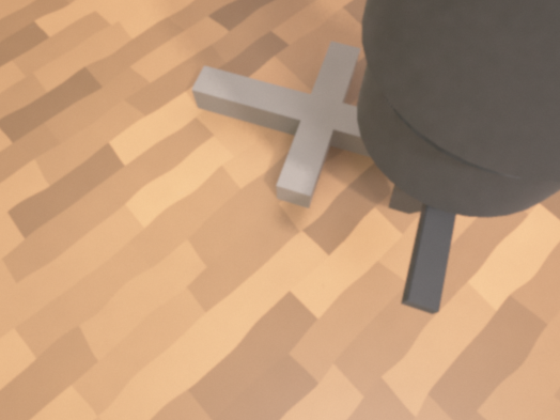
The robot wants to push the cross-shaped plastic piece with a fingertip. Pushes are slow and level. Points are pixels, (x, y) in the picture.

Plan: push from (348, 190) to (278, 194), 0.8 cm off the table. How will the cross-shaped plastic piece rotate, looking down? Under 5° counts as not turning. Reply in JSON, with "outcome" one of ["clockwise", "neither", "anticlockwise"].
{"outcome": "clockwise"}
